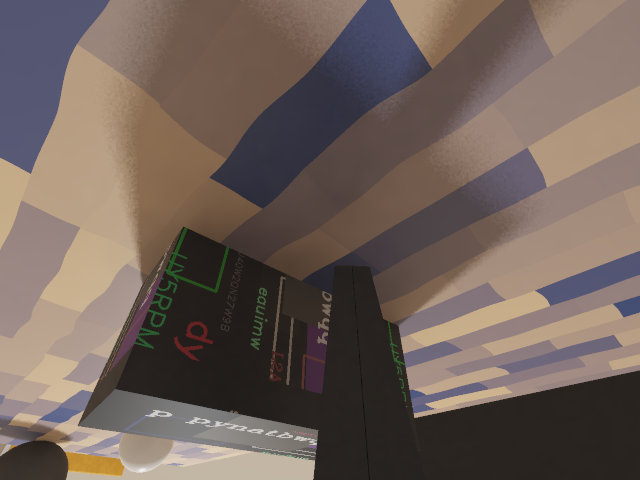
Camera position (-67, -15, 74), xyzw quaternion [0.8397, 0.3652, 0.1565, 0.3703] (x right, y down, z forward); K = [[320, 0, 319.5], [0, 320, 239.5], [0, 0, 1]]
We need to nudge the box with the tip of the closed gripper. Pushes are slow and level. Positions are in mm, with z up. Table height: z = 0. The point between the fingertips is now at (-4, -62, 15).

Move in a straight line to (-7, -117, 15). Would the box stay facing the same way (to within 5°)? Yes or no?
No

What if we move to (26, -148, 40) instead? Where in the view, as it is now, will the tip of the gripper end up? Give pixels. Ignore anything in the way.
(242, 427)
